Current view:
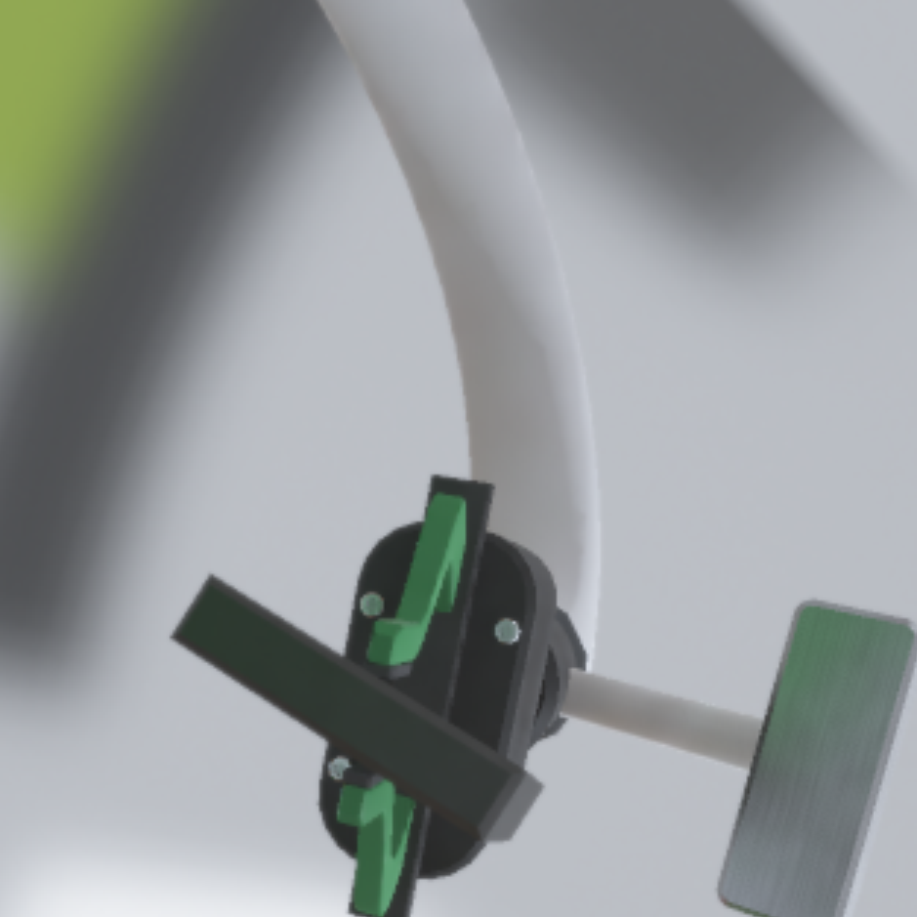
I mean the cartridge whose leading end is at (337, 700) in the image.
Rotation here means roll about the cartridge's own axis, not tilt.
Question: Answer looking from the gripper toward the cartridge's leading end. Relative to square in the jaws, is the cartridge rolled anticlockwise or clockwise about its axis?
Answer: Anticlockwise

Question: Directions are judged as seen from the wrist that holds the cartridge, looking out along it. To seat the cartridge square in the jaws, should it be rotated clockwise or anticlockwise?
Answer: Clockwise
